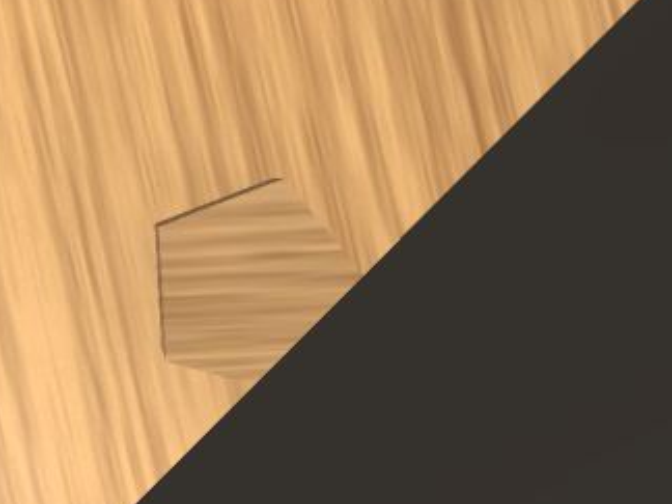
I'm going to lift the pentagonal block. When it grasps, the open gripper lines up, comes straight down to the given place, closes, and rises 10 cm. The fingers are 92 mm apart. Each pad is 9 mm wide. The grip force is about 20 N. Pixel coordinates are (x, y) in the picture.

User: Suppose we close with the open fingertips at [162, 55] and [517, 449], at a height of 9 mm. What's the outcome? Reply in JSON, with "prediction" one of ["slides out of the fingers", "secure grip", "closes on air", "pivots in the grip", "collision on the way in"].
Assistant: {"prediction": "secure grip"}
